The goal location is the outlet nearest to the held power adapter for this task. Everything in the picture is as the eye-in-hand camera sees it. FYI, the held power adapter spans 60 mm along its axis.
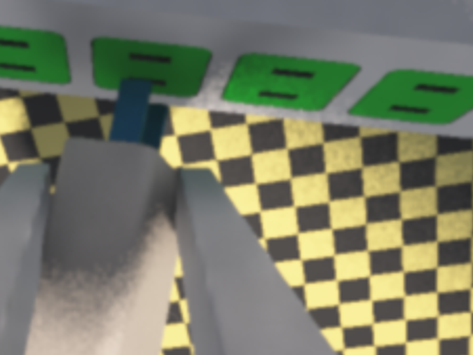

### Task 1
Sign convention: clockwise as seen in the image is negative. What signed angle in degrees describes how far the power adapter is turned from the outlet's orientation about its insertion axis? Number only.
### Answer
19
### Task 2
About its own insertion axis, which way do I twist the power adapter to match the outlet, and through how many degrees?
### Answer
Clockwise, through 19 degrees.
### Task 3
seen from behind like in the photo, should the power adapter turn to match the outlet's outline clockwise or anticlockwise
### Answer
clockwise
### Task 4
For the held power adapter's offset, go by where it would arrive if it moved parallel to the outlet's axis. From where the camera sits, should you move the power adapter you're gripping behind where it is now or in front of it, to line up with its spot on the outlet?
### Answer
In front
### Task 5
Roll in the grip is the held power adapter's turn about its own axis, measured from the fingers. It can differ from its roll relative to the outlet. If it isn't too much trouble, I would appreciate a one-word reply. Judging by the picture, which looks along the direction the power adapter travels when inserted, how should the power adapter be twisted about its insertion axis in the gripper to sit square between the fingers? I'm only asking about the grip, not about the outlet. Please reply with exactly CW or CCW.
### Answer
CW
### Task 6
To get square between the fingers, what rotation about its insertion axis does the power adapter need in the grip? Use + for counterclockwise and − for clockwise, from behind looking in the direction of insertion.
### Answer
-19°
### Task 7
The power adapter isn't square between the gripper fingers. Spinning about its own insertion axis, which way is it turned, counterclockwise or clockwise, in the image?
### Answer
counterclockwise
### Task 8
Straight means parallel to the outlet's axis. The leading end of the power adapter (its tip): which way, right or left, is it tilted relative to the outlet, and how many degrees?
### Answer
Right, 5°
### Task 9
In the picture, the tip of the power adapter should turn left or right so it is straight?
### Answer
left
